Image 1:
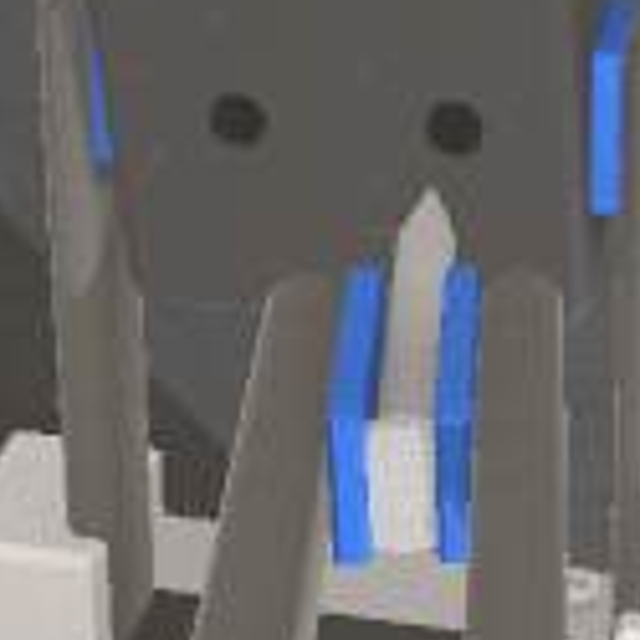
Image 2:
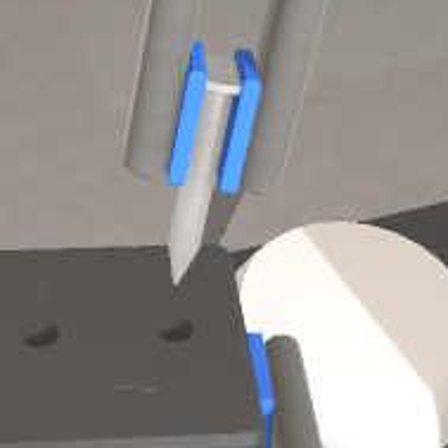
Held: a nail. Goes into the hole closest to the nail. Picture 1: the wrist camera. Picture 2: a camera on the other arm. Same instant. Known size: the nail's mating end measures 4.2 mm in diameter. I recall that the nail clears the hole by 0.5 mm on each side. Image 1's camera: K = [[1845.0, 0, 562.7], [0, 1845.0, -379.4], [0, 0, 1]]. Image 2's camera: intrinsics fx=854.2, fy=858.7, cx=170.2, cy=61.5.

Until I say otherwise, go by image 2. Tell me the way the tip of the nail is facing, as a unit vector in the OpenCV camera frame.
[-0.18, 0.92, 0.36]
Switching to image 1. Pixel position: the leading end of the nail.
(431, 191)
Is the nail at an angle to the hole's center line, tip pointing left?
Yes
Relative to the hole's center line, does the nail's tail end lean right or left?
Right
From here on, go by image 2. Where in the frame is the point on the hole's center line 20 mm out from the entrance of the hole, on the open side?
(176, 207)
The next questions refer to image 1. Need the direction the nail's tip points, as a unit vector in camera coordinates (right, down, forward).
[-0.01, -0.28, 0.96]
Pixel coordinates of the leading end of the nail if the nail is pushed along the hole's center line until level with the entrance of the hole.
(453, 132)
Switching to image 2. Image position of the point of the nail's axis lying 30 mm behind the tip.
(218, 82)
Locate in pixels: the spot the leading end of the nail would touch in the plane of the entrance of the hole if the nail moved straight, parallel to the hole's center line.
(174, 330)
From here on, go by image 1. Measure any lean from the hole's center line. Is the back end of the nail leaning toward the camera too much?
Yes
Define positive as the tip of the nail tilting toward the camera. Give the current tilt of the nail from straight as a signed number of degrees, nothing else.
-5
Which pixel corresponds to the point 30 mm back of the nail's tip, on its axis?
(404, 471)
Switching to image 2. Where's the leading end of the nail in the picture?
(175, 283)
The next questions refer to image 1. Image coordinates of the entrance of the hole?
(453, 128)
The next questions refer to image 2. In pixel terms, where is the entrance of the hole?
(175, 329)
